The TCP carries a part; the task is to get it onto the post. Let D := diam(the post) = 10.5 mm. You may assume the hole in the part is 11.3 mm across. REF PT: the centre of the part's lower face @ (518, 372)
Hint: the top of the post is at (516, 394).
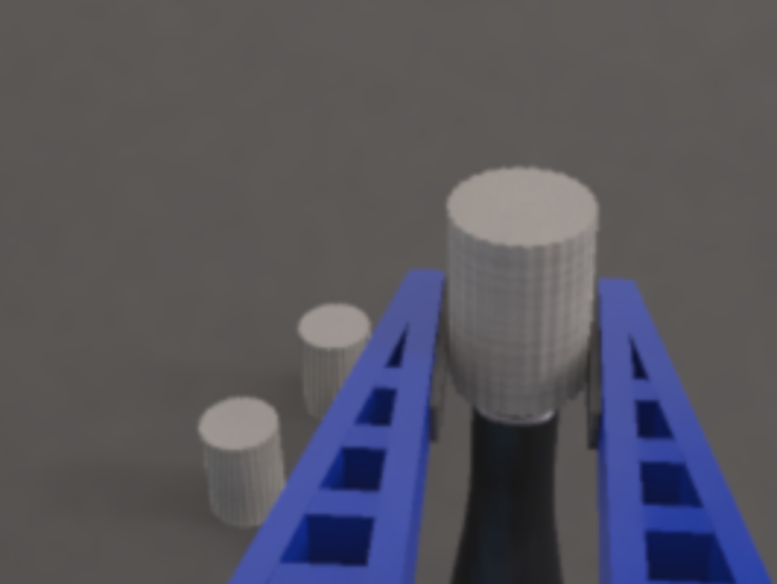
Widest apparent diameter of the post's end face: 89 px
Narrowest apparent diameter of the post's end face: 59 px
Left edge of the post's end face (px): (471, 391)
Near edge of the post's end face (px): (514, 424)
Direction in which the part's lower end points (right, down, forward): [-0.02, 0.80, 0.60]
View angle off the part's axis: 51°
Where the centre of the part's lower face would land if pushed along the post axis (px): (515, 431)

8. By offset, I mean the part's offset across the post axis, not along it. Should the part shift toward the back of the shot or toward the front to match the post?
Toward the back

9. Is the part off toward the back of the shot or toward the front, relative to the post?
Toward the front

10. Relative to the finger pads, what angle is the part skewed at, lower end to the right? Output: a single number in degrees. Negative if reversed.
1
